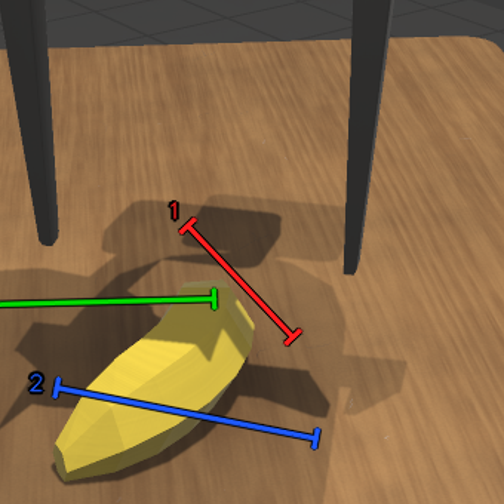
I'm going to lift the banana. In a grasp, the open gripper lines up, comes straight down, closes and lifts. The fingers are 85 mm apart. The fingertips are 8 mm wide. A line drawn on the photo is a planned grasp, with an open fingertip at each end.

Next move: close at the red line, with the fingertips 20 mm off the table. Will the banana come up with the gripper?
No
